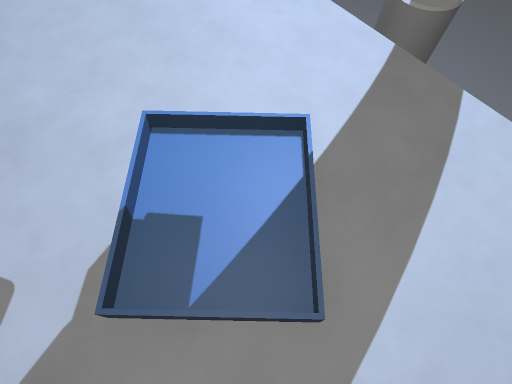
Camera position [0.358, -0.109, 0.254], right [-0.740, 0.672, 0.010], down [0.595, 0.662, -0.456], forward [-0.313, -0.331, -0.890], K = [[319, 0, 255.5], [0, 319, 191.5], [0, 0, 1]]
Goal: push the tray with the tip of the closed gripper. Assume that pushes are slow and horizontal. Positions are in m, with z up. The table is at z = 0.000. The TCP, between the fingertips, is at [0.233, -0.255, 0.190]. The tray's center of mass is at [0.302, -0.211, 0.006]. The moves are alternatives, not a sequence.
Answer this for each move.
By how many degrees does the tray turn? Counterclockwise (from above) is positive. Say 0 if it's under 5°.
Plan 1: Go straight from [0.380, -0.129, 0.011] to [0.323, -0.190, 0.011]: 0
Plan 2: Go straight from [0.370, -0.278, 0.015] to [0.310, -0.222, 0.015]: 0
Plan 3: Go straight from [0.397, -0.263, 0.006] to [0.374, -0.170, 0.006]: 27
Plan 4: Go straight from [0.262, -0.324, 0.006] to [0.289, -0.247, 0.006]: 0
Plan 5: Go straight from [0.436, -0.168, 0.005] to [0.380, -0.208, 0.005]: -9
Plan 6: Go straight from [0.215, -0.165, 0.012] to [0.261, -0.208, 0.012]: 9
